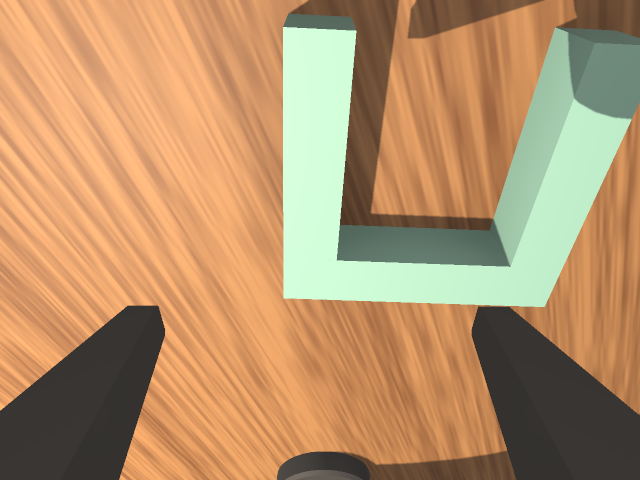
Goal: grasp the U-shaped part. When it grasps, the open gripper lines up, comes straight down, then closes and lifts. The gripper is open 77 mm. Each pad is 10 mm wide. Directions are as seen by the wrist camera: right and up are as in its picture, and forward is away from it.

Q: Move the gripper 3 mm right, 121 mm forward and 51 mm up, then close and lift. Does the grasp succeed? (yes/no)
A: yes
